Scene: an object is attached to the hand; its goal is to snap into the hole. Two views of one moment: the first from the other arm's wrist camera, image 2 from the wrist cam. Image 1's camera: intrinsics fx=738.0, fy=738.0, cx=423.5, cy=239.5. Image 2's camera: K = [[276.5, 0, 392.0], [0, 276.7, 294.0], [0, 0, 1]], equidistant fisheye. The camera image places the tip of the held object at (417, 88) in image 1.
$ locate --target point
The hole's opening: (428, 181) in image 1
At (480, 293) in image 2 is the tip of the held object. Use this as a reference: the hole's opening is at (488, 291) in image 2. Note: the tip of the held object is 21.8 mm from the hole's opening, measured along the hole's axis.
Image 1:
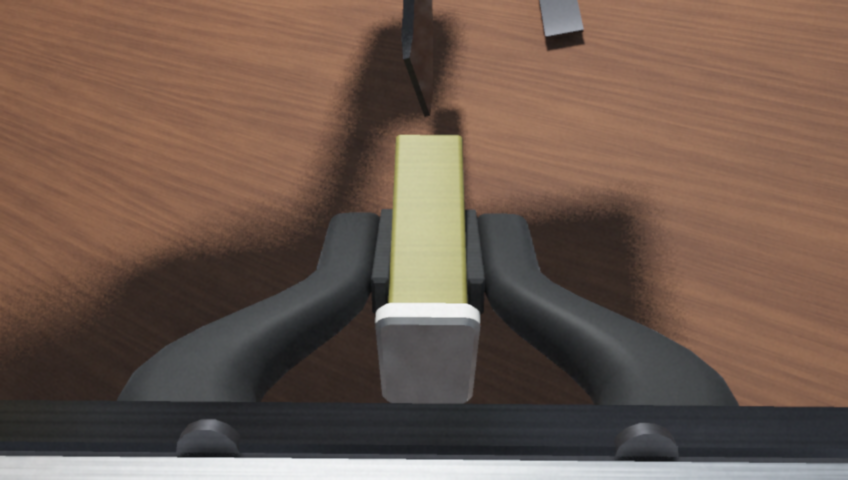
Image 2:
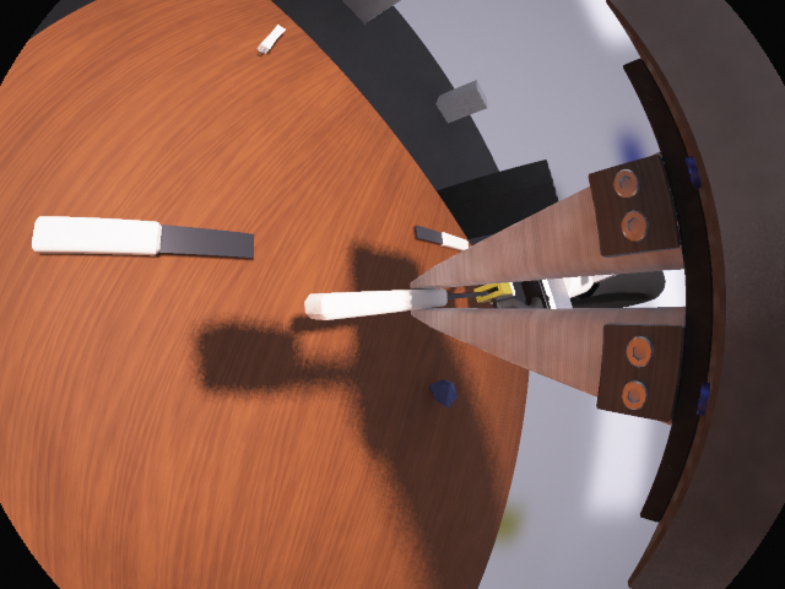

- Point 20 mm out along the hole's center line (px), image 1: (429, 98)
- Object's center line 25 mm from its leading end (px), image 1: (418, 19)
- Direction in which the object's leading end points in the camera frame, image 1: [-0.01, 0.71, -0.70]
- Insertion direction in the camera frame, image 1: [-0.01, 0.79, -0.61]
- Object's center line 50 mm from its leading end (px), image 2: (436, 297)
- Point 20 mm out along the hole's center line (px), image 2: (479, 290)
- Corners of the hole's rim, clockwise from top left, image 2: (479, 292), (496, 286), (498, 290), (480, 296)
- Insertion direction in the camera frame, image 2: [0.60, 0.01, 0.80]
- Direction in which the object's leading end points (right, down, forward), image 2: [0.69, -0.04, 0.72]
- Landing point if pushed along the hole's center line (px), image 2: (490, 294)
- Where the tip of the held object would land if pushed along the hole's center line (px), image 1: (415, 177)

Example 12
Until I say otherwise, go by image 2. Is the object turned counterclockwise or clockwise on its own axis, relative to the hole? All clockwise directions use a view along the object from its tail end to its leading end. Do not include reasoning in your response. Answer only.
Clockwise

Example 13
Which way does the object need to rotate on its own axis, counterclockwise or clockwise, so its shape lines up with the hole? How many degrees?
Counterclockwise, 17°

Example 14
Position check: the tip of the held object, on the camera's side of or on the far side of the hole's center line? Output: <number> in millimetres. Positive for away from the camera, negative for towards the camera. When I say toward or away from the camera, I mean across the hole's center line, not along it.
-2

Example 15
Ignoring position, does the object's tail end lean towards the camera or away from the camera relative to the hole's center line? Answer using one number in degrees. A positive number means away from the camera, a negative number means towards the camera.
6

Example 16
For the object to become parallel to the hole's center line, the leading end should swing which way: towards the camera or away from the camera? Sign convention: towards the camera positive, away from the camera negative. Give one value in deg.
-6

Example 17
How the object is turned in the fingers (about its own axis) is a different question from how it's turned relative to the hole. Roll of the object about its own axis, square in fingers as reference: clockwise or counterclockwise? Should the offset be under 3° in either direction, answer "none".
none

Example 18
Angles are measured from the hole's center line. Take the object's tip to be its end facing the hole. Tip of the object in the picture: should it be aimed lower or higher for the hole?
lower

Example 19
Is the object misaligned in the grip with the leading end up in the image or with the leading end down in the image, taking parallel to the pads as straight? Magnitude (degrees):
Up, 2°
